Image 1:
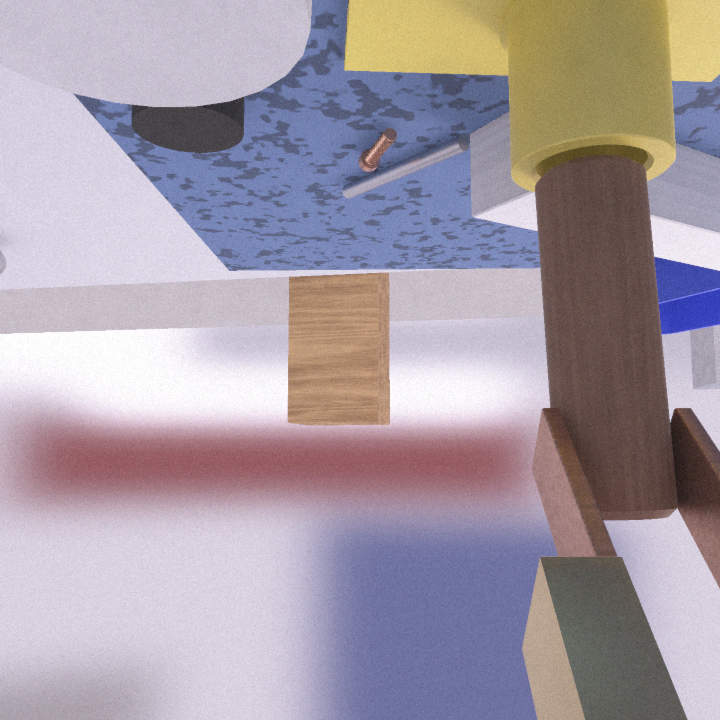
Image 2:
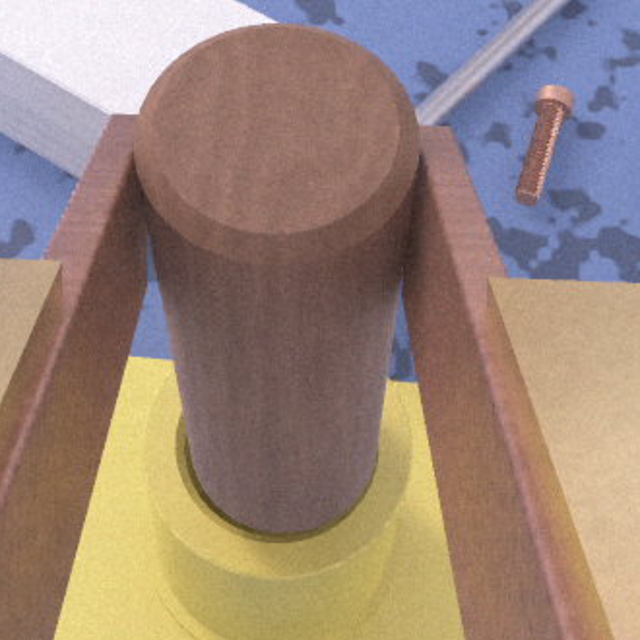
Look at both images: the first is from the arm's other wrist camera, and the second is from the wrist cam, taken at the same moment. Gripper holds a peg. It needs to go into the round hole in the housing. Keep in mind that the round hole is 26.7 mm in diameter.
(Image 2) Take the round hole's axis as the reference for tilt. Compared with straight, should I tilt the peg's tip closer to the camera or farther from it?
Closer to the camera.
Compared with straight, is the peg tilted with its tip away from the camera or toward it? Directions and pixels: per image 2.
It's tilted with its tip away from the camera.
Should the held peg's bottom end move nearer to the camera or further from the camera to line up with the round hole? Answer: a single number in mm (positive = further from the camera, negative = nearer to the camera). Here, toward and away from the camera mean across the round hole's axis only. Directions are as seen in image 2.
1.0
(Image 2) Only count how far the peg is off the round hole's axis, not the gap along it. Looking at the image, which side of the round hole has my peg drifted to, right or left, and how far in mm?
Right, 1.0 mm
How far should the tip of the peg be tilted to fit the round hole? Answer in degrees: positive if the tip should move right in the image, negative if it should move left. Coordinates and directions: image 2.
-2°
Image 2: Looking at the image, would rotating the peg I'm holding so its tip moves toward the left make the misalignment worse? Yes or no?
No
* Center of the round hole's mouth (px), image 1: (590, 169)
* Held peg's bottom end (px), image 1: (588, 174)
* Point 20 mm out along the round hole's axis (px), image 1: (594, 246)
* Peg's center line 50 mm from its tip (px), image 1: (605, 373)
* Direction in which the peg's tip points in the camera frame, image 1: [-0.03, -0.99, 0.15]
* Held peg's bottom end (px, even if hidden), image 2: (283, 444)
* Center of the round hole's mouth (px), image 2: (277, 442)
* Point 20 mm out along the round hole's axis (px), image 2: (280, 385)
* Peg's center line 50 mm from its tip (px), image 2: (280, 289)
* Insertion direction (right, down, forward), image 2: [-0.02, 0.55, 0.84]
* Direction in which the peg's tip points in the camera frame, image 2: [0.02, 0.53, 0.85]
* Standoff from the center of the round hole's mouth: 1.7 mm
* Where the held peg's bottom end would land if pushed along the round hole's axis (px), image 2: (283, 449)
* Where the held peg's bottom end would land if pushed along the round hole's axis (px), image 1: (588, 167)
